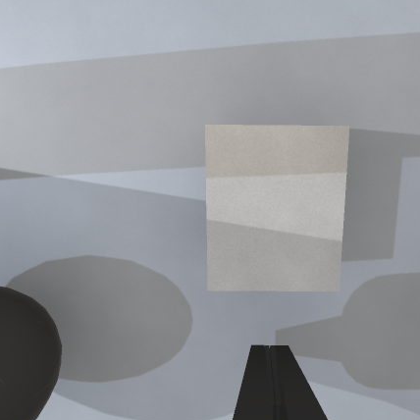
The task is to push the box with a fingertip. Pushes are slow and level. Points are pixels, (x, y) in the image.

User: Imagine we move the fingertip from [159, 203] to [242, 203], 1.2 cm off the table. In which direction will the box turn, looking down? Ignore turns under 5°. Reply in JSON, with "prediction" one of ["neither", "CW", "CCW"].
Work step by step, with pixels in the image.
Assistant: In the image, it goes mostly right.
The center of mass is at [272, 203].
The push's line passes through the center of mass.
Pushing right, through the center of mass, slides it with almost no turn.
Answer: {"prediction": "neither"}
